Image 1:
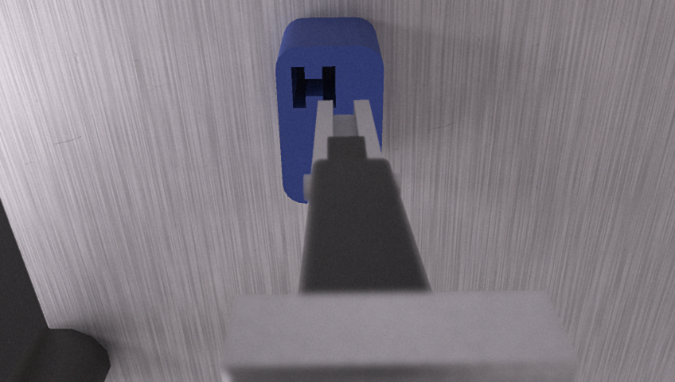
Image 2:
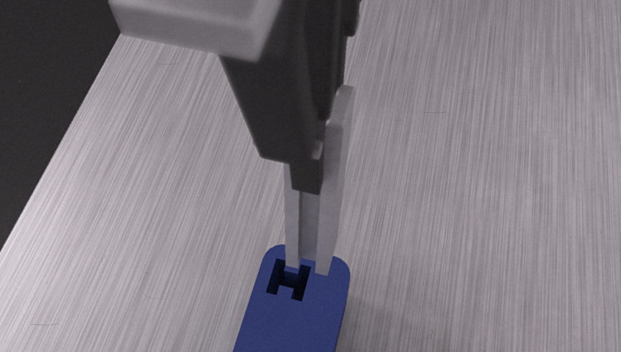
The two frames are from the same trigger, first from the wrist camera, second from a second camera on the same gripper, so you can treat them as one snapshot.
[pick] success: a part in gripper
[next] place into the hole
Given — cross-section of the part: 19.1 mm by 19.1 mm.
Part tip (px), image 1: (343, 124)
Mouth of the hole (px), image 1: (313, 87)
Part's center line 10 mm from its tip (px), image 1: (344, 131)
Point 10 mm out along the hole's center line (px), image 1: (313, 95)
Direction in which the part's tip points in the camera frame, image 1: [-0.01, -0.38, 0.92]
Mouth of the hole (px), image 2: (288, 279)
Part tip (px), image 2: (311, 253)
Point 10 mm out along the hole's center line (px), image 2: (287, 272)
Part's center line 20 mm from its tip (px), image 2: (313, 229)
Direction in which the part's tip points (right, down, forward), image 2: [-0.03, 0.61, 0.79]
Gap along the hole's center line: 42.3 mm
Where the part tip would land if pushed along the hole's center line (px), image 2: (312, 283)
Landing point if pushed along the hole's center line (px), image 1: (341, 85)
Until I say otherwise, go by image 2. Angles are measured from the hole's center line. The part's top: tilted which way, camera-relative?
Away from the camera.
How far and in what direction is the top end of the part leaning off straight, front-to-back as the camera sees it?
7° away from the camera
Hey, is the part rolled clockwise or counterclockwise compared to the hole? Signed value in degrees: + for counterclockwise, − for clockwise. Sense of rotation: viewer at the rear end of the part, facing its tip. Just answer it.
0
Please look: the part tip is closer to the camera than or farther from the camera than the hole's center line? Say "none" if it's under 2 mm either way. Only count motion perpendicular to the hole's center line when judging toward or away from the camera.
Closer
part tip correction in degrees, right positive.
3
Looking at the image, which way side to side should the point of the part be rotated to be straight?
Right
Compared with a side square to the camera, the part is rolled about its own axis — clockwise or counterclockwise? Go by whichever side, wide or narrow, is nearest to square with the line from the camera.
Clockwise
